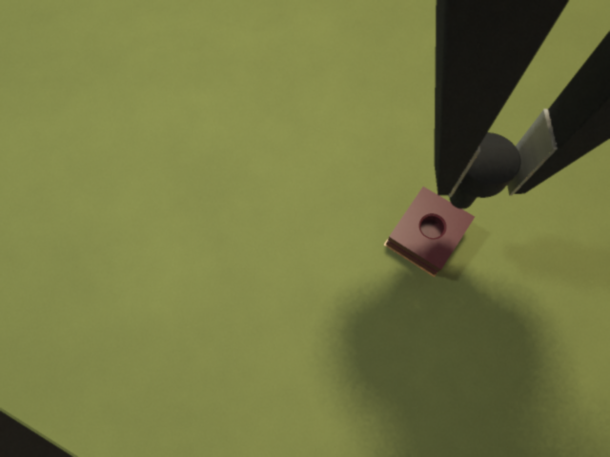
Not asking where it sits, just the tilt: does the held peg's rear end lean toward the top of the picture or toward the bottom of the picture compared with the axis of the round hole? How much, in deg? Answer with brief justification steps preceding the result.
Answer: Leading end at (461, 198)
30 mm back along its center line: (483, 165)
If it were straight, that would be at (483, 171)
The difference has a component of 5.8 px toward the top of the picture
At about 2.44 px/mm, that's 5.8 / 2.44 = 2.4 mm
Its rear end leans asin(2.4 / 30) = 5° that way, so its leading end points toward the bottom of the picture
Answer: 5° up

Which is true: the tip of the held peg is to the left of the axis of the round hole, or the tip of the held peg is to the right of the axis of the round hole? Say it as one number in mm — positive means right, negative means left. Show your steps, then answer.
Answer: Leading end at (461, 198), round hole at (432, 226)
Gap along the axis ≈ 44.2 mm
Pushed straight in, it lands at (438, 225)
Its miss has a component of 6.2 px right
Scale that way ≈ 1.85 px/mm
Offset = 6.2 / 1.85 = 3.4 mm
Answer: 3.4

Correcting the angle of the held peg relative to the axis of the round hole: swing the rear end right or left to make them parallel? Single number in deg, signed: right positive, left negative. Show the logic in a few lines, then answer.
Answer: Leading end at (461, 198)
30 mm back along its center line: (483, 165)
If it were straight, that would be at (483, 171)
The difference has a component of 1.7 px right
At about 2.72 px/mm, that's 1.7 / 2.72 = 0.6 mm
Its rear end leans asin(0.6 / 30) = 1° that way, so its leading end points left
Answer: -1
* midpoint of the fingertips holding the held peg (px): (477, 179)
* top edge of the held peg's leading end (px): (459, 188)
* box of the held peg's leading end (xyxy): [449, 188, 473, 209]
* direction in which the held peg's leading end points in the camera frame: [0.07, 0.35, 0.93]
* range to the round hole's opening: 23.7 cm
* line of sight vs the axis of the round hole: 20°
